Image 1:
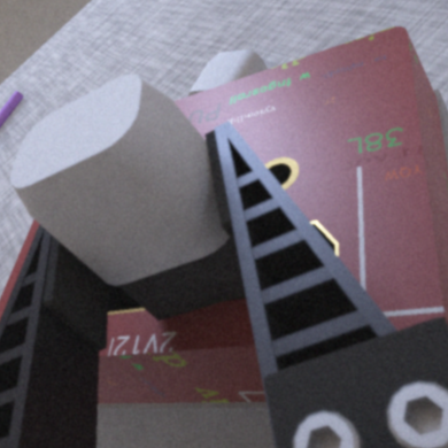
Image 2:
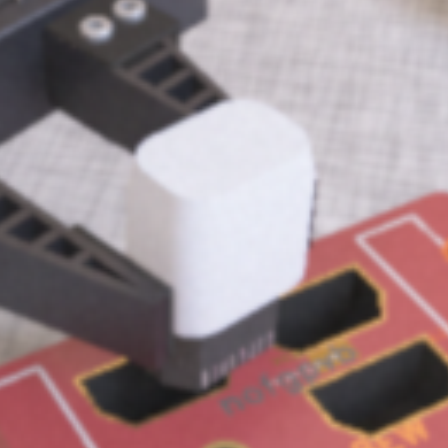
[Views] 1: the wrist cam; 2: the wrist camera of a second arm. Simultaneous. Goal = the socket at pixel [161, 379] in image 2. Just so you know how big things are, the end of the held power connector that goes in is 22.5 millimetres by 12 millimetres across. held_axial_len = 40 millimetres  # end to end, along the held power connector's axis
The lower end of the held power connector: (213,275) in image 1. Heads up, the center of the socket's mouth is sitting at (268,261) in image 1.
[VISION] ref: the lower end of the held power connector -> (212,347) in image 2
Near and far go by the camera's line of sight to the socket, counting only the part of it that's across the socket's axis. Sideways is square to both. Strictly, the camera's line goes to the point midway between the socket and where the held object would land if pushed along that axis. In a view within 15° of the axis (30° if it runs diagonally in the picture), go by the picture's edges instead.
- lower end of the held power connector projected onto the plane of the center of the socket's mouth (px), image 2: (212,349)
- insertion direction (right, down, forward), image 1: [0.56, 0.67, 0.49]
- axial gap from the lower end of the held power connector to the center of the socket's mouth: 0 mm

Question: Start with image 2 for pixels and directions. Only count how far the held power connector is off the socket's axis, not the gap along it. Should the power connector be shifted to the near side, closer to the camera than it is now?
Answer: Yes

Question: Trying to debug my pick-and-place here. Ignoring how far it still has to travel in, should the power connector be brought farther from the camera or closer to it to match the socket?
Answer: Closer
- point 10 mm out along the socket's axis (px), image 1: (241,226)
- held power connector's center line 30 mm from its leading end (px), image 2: (219,201)

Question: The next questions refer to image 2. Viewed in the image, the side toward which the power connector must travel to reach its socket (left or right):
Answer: Left

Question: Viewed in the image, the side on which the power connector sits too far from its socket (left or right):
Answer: Right
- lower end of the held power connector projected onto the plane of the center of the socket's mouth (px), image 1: (215,276)
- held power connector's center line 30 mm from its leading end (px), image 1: (113,170)

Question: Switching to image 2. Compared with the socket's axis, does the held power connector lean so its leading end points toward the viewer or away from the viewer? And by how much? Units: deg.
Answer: toward, 1°

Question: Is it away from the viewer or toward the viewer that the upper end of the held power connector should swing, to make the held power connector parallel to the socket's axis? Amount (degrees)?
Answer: toward, 1°
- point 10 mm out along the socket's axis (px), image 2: (161,335)

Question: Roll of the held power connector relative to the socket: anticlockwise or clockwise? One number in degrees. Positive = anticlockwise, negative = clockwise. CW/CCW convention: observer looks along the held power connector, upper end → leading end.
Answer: 10

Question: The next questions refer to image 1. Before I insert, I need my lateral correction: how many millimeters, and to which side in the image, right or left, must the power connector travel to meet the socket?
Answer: 9 mm, right

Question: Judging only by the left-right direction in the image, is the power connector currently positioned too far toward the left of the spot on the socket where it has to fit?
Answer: Yes

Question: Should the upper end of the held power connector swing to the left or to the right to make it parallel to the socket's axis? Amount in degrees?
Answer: right, 1°
